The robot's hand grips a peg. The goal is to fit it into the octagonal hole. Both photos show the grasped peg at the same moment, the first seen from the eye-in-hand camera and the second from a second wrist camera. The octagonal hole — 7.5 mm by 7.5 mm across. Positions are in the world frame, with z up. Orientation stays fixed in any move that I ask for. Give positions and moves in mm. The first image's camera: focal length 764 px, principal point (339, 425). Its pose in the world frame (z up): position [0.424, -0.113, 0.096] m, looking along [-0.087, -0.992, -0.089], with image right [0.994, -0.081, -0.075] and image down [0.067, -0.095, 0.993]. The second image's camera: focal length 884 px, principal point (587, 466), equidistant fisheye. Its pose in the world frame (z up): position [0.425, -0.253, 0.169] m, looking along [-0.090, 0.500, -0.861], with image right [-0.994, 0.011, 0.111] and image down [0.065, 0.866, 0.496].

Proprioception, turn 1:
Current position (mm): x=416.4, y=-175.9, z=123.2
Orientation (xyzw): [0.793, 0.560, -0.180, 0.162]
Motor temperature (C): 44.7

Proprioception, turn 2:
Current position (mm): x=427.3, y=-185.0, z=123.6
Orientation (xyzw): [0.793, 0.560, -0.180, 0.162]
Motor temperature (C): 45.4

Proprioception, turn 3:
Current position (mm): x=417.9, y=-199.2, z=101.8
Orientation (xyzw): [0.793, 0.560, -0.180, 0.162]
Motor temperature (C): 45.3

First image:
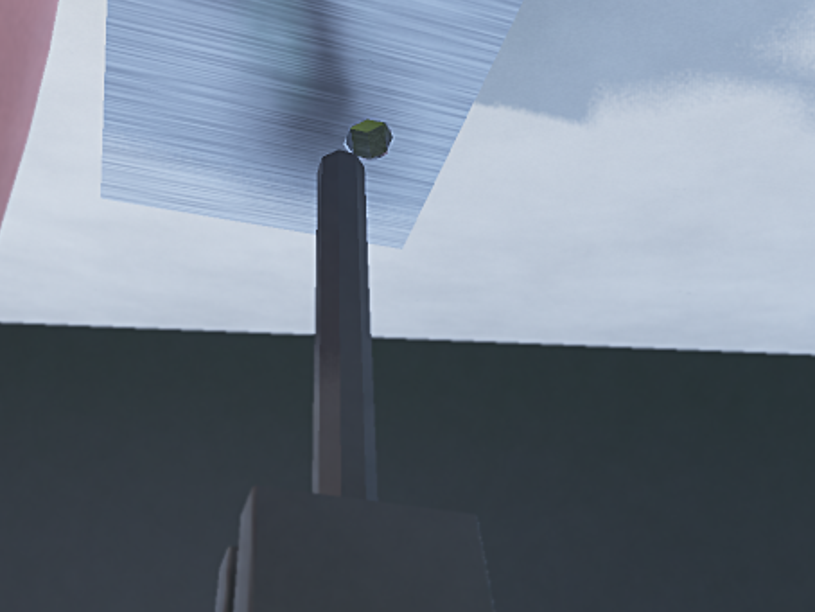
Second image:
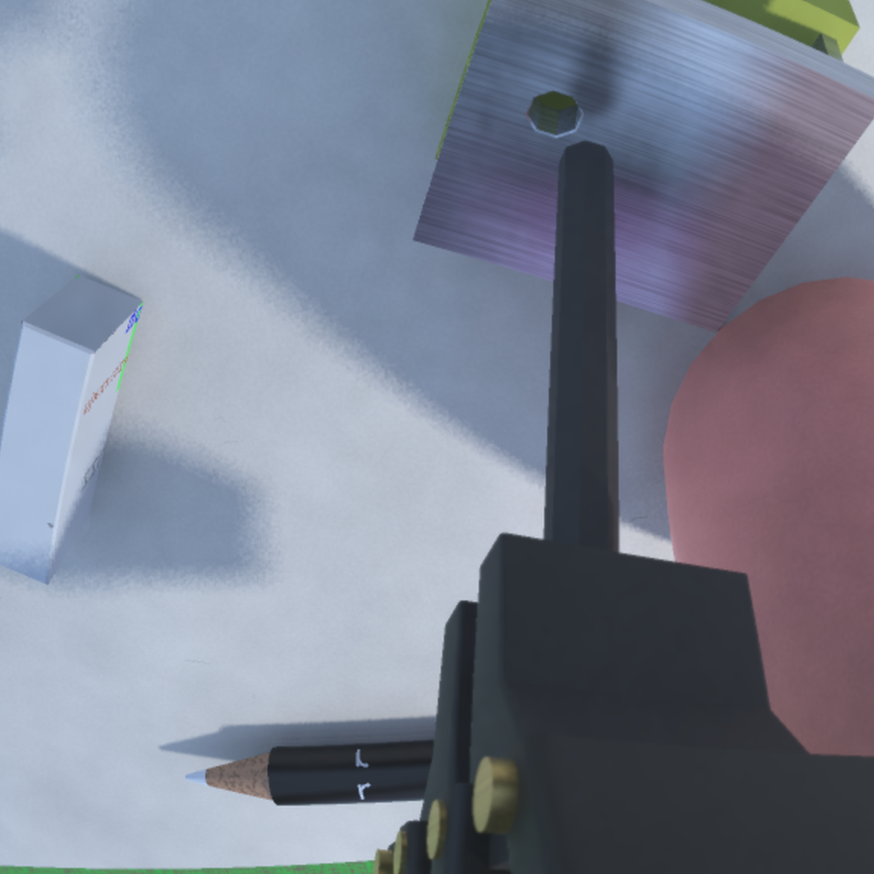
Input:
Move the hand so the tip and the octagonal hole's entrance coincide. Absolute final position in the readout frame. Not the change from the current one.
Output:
x=421.6, y=-205.1, z=94.0
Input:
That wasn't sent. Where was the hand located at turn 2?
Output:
x=427.3, y=-185.0, z=123.6
